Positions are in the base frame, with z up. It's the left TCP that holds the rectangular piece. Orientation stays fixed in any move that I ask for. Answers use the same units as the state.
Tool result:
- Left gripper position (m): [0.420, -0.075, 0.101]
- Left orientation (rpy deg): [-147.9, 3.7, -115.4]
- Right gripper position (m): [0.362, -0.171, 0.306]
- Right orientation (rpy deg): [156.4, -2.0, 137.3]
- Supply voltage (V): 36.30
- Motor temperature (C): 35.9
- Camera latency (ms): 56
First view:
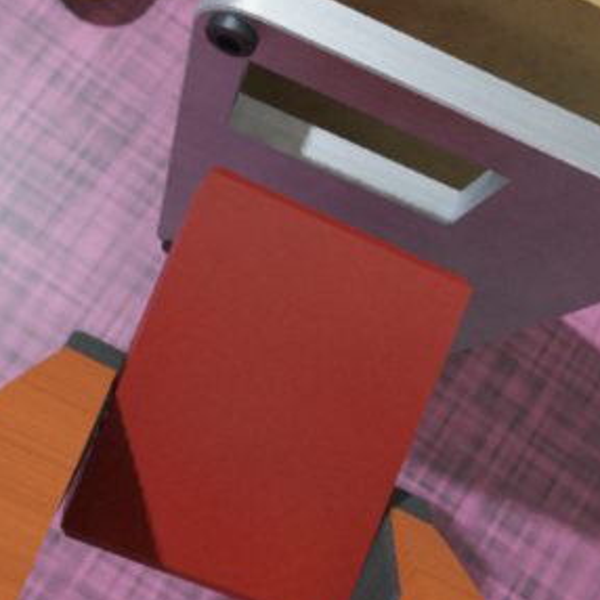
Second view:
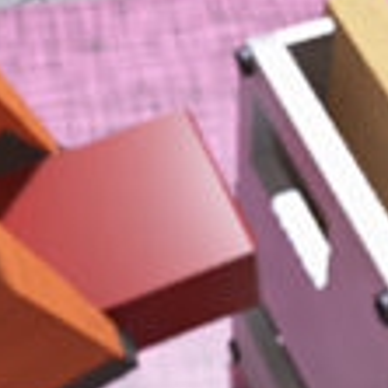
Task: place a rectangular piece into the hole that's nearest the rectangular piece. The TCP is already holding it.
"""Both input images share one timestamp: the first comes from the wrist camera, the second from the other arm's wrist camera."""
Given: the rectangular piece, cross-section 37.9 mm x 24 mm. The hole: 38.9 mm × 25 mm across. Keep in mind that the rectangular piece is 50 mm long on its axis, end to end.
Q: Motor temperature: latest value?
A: 35.9 C
